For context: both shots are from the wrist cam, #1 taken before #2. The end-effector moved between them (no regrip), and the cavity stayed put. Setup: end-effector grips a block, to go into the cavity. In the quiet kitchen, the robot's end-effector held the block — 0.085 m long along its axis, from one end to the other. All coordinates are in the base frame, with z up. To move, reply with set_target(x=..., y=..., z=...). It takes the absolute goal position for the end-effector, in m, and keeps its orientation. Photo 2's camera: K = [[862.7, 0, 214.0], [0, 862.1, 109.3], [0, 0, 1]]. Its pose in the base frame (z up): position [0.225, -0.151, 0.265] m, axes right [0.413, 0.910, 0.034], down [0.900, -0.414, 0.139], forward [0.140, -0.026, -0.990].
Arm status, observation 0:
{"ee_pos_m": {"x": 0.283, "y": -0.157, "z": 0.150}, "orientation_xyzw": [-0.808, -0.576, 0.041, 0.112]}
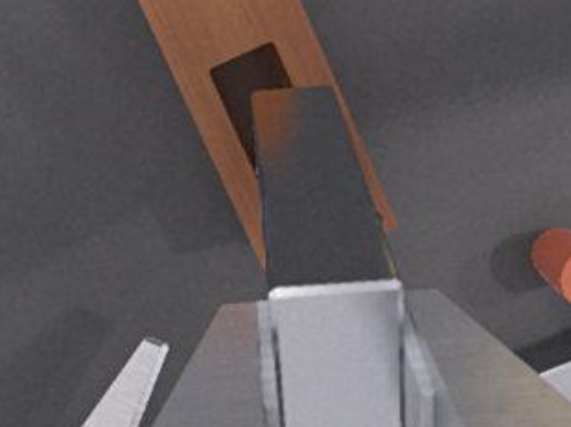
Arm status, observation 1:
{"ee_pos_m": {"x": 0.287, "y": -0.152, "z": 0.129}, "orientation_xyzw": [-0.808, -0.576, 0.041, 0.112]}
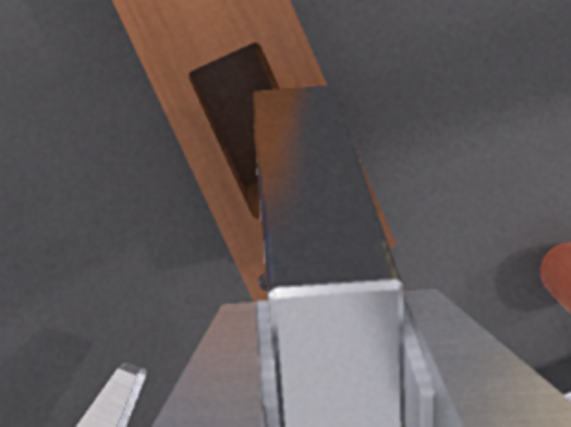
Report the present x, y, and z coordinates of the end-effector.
{"x": 0.287, "y": -0.152, "z": 0.129}
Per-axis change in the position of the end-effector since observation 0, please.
{"x": 0.004, "y": 0.005, "z": -0.021}
